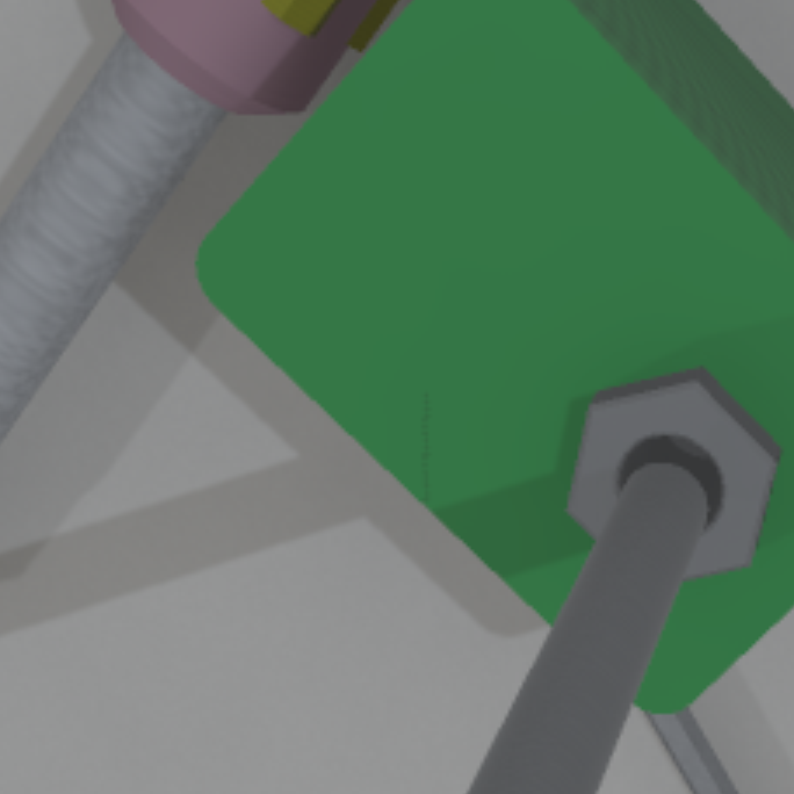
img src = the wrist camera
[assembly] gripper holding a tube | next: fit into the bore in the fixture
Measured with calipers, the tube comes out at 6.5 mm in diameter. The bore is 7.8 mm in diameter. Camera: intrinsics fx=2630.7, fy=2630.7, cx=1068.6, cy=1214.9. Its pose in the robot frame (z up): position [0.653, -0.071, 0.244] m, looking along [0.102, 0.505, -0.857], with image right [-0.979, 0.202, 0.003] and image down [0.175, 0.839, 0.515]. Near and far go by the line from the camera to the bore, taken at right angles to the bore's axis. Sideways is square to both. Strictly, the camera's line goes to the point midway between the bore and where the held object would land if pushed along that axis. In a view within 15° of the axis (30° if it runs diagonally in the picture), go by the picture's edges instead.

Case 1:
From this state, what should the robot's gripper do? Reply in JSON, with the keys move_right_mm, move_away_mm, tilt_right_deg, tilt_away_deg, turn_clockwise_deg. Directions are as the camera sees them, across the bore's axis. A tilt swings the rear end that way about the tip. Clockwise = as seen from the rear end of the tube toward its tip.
{"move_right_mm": -0.2, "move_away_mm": -0.4, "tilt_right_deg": 0, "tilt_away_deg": 0, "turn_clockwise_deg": 0}
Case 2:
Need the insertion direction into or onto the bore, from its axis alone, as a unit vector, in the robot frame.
[0.00, 0.00, -1.00]
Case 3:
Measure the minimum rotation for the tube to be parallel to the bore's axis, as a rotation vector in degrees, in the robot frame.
[0, 0, 0]
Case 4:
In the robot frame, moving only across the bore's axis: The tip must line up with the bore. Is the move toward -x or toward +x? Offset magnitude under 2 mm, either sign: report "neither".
neither
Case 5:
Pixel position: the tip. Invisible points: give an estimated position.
x=664, y=506
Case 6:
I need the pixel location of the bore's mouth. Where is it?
x=670, y=488
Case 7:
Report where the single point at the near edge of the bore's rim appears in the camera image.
x=690, y=442
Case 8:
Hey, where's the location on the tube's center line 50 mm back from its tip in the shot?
x=553, y=749
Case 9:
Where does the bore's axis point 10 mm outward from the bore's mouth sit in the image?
x=652, y=527
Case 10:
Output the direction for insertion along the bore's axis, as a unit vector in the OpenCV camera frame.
[0.00, -0.52, 0.86]
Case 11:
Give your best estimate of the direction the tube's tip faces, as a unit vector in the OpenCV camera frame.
[0.00, -0.52, 0.86]
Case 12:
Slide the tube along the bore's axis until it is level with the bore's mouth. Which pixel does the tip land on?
x=669, y=494
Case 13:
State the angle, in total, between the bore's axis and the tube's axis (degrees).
0.1 degrees
